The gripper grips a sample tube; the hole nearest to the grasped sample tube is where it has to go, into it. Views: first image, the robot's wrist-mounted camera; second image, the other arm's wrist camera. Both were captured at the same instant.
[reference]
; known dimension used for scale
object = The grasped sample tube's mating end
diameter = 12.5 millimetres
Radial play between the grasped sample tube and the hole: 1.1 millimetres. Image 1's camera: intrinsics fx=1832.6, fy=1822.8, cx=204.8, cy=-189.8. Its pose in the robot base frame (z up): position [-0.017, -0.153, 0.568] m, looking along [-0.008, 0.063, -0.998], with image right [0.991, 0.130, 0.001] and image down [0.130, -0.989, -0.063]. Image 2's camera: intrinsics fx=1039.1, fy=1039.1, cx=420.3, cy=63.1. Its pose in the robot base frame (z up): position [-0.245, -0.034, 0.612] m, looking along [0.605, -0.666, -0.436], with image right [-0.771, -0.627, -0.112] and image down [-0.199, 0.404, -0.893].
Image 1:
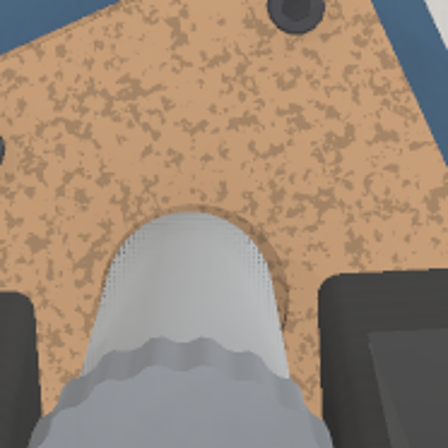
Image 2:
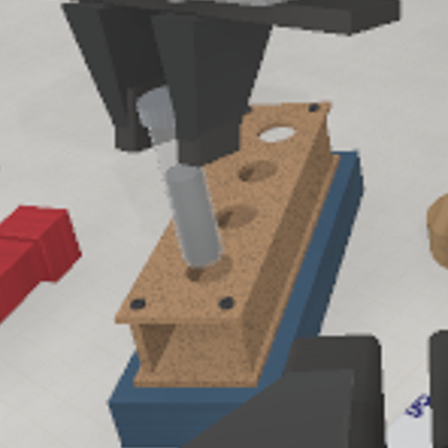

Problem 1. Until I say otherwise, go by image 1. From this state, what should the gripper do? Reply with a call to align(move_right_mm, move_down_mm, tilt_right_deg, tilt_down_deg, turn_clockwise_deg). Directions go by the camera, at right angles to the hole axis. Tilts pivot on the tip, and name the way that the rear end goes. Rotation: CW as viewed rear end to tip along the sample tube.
align(0.3, 1.5, 0, 0, 0)

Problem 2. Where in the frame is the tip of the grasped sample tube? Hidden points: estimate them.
(189, 293)

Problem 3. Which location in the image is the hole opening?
(194, 298)

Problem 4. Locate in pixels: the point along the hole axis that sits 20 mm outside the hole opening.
(192, 359)

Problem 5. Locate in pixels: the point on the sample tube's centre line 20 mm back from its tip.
(186, 356)

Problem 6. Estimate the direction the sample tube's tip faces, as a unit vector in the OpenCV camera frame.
[0.00, 0.06, 1.00]

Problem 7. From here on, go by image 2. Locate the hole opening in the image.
(210, 268)

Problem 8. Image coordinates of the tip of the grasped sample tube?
(203, 256)

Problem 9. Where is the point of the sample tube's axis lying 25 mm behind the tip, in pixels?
(186, 187)

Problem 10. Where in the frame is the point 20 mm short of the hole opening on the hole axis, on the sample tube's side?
(196, 214)

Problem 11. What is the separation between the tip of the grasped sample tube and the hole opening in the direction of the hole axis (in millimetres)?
5.5

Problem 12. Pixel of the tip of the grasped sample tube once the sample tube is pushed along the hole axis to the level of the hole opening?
(207, 271)

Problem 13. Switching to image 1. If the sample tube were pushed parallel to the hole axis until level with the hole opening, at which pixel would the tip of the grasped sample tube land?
(189, 279)
